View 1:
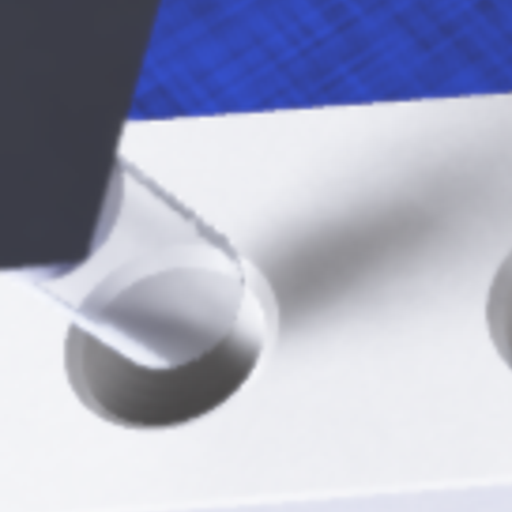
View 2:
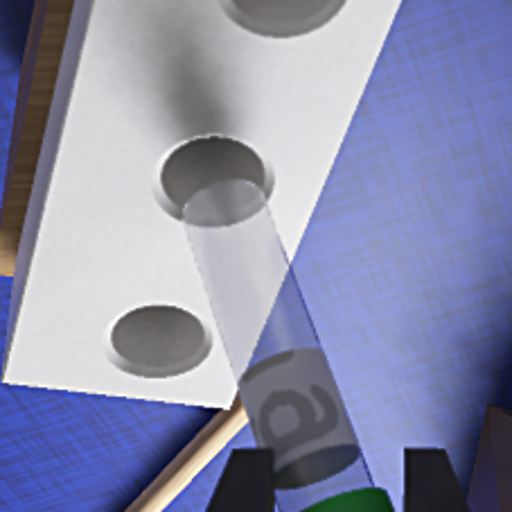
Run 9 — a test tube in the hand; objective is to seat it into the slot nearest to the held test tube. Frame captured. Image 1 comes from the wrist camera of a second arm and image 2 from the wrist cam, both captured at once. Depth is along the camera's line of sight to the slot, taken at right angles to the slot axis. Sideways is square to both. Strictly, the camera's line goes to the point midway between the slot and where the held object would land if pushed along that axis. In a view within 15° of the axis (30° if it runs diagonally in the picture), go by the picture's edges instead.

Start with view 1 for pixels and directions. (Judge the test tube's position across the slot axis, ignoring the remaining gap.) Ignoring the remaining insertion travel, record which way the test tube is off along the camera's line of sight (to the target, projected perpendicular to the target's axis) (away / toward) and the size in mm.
Toward, 0.9 mm
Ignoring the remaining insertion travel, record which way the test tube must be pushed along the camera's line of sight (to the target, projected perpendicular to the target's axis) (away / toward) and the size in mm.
Away, 0.9 mm
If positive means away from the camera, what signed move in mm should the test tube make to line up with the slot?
+0.9 mm
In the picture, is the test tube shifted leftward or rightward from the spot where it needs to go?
It's shifted rightward.
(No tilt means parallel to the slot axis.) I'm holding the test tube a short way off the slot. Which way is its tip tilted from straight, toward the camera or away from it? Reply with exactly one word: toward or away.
away
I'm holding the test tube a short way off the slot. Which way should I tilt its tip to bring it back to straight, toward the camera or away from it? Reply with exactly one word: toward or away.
toward
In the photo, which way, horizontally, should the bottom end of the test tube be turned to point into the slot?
Left
